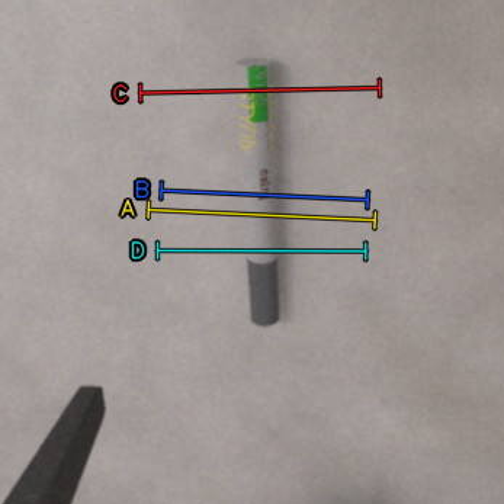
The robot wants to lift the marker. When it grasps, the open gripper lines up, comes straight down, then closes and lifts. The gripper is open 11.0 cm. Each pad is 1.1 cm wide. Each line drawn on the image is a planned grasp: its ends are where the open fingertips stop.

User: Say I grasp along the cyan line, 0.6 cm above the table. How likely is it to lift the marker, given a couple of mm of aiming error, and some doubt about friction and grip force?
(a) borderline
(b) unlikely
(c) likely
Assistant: c
